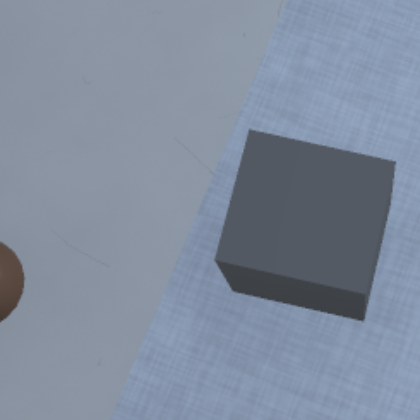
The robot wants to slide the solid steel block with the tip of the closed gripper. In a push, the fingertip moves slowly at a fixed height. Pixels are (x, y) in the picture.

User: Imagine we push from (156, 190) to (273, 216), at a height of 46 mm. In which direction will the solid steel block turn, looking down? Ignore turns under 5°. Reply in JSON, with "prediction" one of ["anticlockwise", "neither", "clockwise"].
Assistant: {"prediction": "neither"}
